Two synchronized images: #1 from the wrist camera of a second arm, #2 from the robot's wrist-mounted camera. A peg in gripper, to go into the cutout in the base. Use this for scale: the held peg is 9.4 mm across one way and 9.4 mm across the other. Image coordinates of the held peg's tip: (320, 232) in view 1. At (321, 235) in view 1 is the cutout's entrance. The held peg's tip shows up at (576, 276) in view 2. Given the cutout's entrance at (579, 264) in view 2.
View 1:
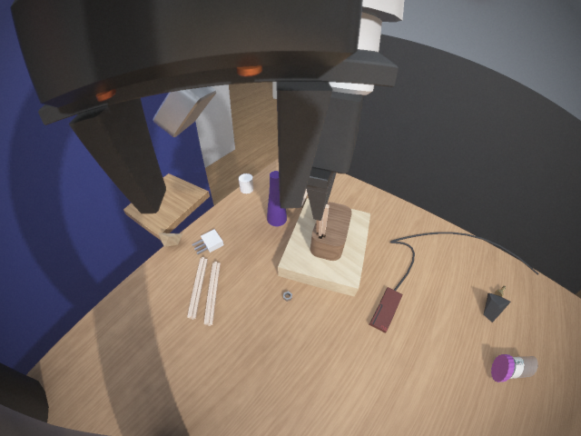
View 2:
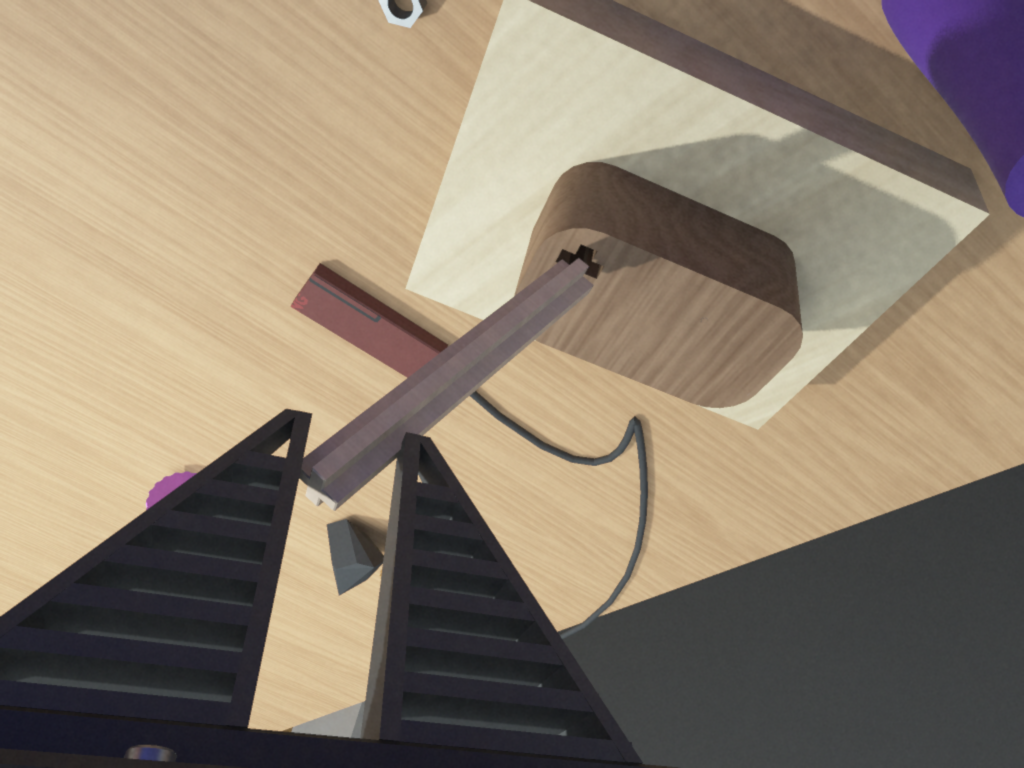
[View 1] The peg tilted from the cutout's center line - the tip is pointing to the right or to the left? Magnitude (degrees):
right, 1°
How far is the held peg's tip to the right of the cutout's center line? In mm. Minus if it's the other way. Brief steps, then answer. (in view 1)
Tip at (320, 232), cutout at (321, 235)
Gap along the axis ≈ 5.5 mm
Pushed straight in, it lands at (320, 235)
Its miss has a component of 0.6 px to the left
Scale that way ≈ 0.89 px/mm
Offset = 0.6 / 0.89 = 0.7 mm
So: -0.7
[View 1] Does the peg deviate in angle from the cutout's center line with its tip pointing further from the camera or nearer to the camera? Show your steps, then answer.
If it were straight, the peg would be seen about 41° from end-on
It's seen about 16° from end-on
Its tail end leans 41 - 16 = 25° nearer to the camera, so its tip points further from the camera
So: further
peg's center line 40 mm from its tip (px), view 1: (321, 220)
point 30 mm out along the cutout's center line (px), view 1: (324, 216)
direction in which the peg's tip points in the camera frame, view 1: [0.09, 0.34, 0.93]
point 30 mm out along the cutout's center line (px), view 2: (561, 353)
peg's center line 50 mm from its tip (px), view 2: (435, 389)
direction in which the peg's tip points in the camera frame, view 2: [0.58, -0.52, 0.63]
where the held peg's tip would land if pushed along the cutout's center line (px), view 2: (579, 261)
